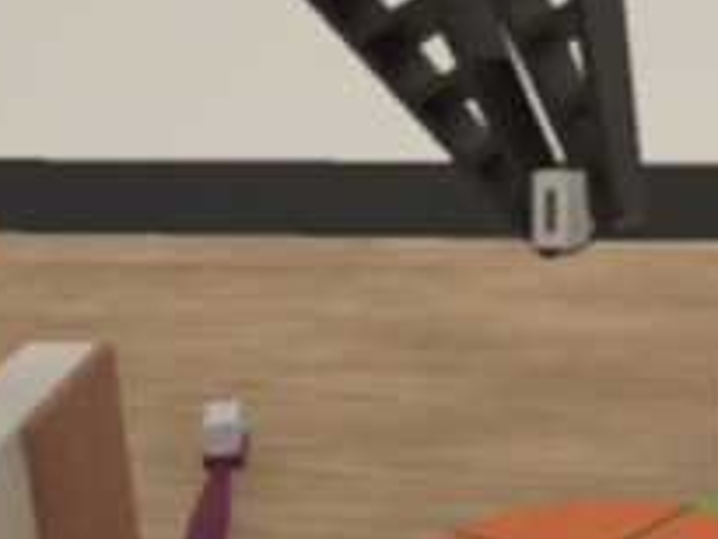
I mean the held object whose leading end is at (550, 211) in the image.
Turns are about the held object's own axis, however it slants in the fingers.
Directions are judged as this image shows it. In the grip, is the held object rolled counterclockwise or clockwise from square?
Clockwise
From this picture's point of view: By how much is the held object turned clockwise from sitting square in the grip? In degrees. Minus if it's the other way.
+28
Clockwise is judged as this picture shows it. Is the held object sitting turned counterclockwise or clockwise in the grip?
Clockwise
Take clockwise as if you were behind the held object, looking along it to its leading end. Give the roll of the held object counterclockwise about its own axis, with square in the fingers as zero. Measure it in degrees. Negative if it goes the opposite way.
+28
